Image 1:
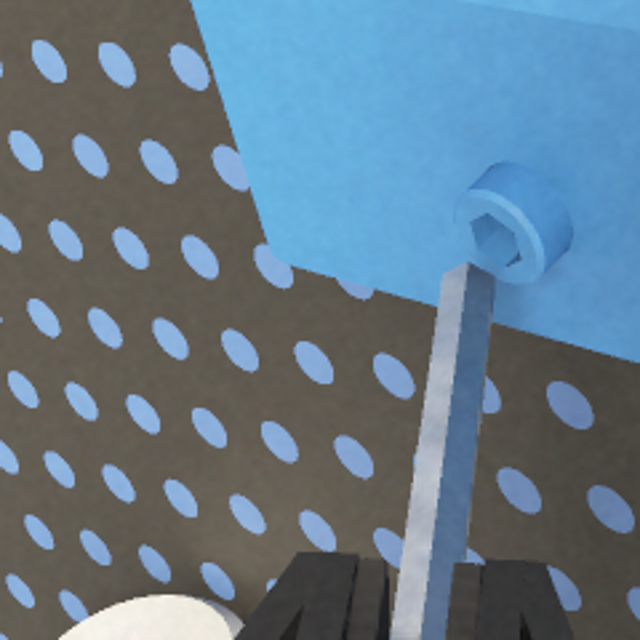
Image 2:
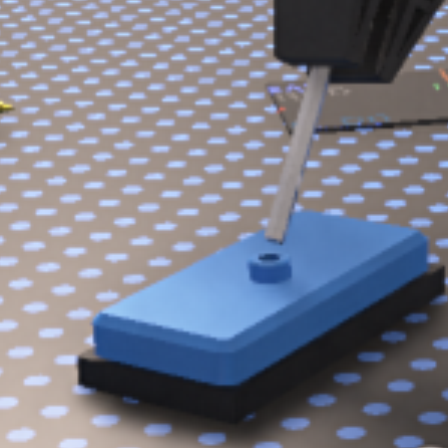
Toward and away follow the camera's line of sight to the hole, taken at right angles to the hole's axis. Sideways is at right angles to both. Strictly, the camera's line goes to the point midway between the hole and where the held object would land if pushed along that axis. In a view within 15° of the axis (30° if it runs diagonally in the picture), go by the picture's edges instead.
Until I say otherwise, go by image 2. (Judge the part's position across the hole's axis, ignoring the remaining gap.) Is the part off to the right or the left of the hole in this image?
The right
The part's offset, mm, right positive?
1 mm
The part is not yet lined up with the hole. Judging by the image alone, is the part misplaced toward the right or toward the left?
Toward the right
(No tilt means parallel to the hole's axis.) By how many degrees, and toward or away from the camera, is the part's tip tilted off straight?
29 degrees, toward the camera.
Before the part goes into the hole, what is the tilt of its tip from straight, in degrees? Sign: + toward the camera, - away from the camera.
+29°
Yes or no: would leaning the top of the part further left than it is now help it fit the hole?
yes
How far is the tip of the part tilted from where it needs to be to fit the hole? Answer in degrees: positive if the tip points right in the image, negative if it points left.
-18°
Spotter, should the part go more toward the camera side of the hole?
No
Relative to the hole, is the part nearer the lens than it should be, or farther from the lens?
Nearer
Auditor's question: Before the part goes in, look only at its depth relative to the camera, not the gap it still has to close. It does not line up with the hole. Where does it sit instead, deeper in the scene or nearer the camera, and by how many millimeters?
Nearer the camera, 1 mm
